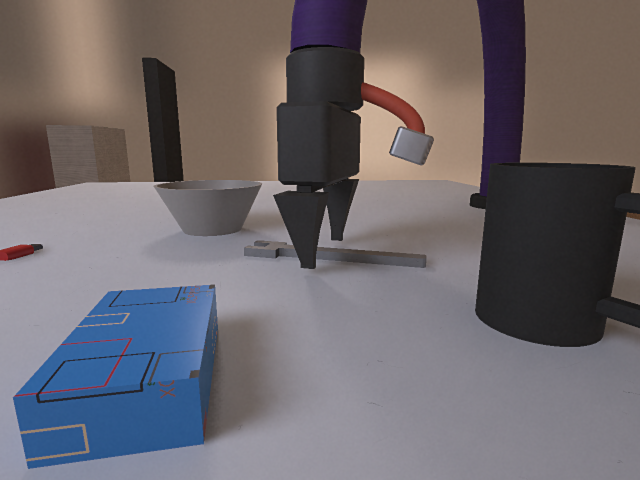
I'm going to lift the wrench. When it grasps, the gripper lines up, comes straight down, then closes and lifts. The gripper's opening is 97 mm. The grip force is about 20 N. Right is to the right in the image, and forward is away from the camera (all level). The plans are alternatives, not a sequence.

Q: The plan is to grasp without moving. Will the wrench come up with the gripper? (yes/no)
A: yes

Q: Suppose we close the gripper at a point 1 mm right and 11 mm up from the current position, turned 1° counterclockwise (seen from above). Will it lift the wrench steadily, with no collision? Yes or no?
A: No

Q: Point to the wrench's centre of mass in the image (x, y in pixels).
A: [325, 253]

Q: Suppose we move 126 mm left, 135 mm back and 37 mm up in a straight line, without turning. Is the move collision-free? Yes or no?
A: Yes

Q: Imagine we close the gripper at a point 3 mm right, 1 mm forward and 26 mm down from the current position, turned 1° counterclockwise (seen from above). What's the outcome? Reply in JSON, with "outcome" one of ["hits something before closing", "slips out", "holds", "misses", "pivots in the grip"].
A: {"outcome": "hits something before closing"}

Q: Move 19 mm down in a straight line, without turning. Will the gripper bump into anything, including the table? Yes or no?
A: Yes

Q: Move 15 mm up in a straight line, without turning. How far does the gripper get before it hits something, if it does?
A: All the way

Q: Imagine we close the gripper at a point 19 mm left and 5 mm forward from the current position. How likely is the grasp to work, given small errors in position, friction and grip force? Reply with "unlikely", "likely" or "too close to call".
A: likely
